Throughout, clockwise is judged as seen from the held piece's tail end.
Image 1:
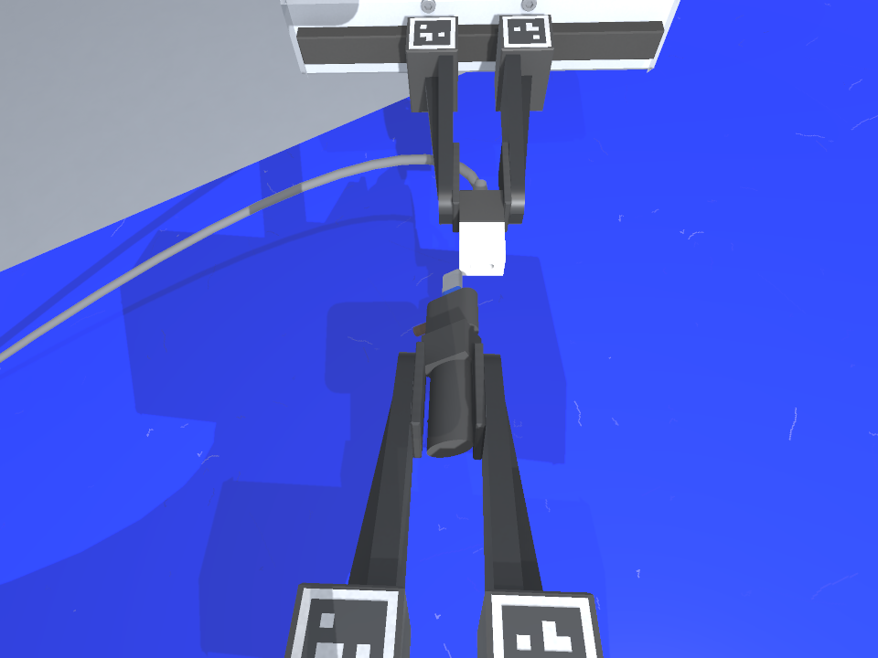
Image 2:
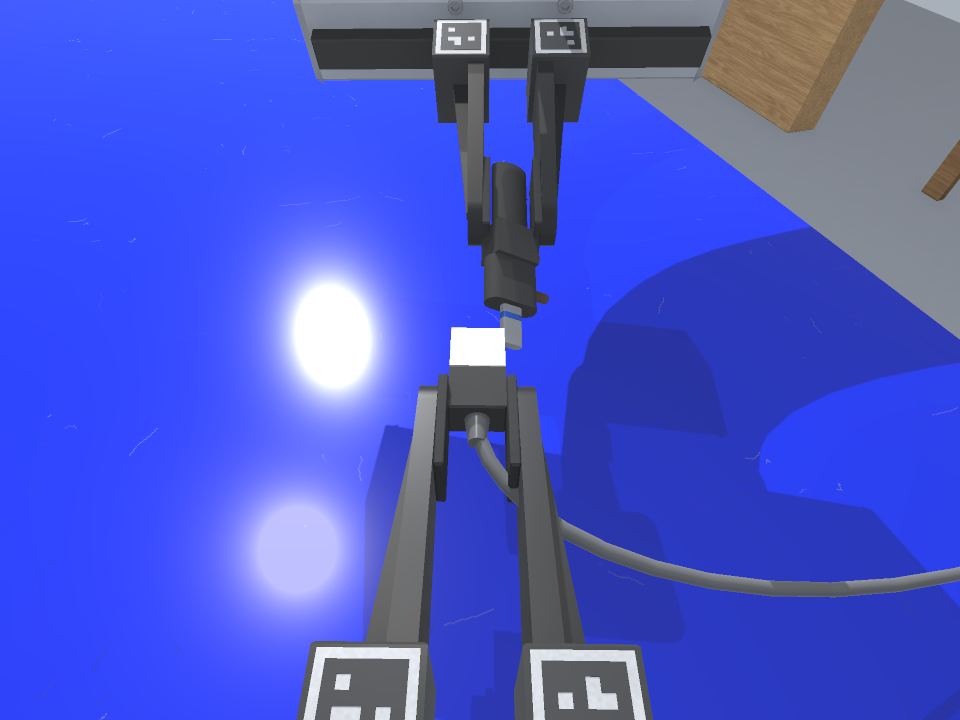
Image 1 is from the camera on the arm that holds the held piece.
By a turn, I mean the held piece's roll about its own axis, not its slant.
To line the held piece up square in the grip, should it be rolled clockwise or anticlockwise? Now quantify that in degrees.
clockwise, 31°

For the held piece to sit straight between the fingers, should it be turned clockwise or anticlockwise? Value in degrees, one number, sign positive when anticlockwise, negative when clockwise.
-31
